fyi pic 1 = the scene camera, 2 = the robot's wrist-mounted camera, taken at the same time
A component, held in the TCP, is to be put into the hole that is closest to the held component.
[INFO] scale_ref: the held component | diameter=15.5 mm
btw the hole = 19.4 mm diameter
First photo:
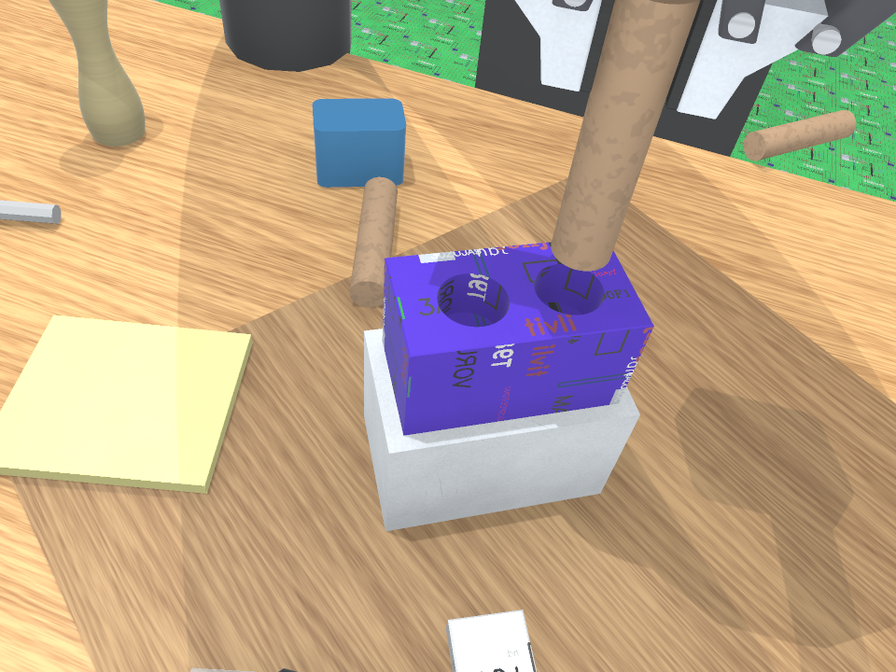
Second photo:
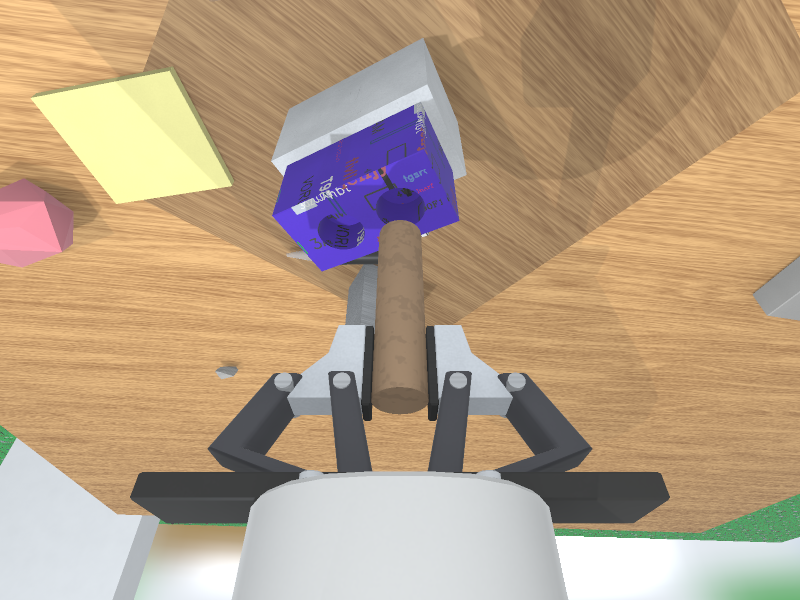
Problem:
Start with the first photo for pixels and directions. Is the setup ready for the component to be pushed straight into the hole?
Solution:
Yes. It's lined up and straight, so slide it straight in.
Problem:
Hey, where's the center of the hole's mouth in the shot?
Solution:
(569, 288)
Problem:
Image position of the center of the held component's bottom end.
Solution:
(580, 249)
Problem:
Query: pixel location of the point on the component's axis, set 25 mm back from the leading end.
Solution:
(605, 169)
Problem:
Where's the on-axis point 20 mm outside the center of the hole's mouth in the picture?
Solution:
(586, 233)
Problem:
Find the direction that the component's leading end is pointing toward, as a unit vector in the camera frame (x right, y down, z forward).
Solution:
[-0.08, 0.64, 0.76]
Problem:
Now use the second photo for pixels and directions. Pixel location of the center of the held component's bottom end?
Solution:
(400, 236)
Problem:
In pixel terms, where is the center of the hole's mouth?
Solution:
(400, 208)
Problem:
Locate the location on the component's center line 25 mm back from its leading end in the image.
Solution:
(400, 286)
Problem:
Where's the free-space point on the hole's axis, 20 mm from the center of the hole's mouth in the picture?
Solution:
(400, 243)
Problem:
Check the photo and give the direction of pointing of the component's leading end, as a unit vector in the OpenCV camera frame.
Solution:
[0.00, -0.76, 0.65]
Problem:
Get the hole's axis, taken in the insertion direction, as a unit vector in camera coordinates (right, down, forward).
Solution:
[0.00, -0.76, 0.65]
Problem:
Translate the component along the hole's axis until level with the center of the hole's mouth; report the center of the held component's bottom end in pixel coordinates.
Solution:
(400, 210)
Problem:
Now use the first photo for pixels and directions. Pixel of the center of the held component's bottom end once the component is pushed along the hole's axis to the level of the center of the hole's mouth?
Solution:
(568, 291)
